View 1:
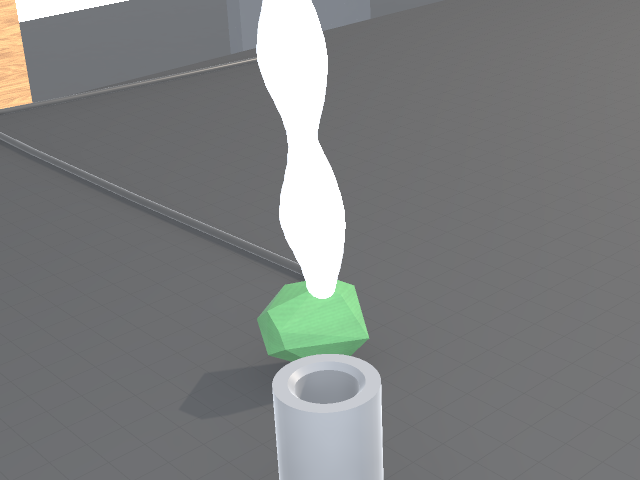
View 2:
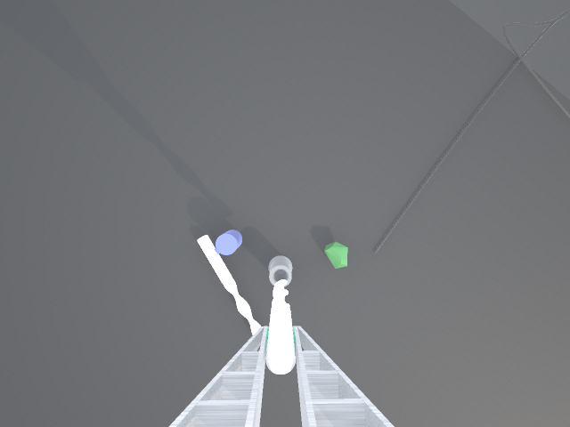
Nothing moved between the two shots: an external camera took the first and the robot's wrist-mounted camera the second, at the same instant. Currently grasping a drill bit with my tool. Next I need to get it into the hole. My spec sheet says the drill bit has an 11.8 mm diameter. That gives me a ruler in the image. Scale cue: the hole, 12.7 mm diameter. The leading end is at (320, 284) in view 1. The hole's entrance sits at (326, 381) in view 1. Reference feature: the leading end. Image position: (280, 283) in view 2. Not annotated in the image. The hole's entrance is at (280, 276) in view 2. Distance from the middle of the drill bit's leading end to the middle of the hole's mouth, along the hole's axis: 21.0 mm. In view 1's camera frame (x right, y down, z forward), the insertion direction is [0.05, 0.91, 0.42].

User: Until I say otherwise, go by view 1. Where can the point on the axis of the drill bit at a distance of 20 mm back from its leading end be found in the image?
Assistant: (308, 184)
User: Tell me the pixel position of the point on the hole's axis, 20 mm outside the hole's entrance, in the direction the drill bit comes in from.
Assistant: (321, 290)
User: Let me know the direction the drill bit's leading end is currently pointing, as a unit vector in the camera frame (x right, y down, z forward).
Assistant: [0.11, 0.91, 0.41]
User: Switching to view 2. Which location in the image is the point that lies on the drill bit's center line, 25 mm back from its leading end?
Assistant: (280, 292)
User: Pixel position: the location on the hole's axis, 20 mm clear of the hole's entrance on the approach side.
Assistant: (280, 283)
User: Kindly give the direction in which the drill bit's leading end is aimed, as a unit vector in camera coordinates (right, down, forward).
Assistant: [-0.02, 0.02, 1.00]
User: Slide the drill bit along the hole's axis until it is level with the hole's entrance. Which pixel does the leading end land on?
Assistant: (280, 276)
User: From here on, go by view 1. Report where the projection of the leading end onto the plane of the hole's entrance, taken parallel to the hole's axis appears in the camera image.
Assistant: (325, 381)
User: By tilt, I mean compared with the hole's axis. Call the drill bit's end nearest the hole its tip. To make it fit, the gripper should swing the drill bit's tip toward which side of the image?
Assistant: Left
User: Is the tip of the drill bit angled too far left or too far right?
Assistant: Too far right
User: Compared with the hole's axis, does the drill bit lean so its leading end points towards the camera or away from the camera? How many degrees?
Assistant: 1° towards
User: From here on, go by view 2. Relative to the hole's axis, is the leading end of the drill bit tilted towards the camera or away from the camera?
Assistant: Away
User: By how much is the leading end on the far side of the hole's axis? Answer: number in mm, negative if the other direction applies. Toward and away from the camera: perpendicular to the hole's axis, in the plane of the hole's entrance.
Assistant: 0
